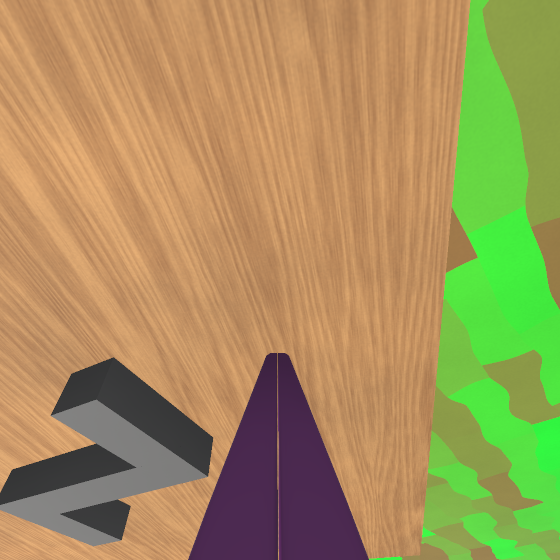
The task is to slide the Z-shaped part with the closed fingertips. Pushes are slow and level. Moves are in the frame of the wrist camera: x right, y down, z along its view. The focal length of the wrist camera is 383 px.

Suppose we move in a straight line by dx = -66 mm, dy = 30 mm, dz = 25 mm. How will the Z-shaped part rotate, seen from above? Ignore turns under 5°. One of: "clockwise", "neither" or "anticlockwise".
anticlockwise

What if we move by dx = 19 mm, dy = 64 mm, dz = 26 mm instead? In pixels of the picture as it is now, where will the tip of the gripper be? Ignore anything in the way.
(325, 501)
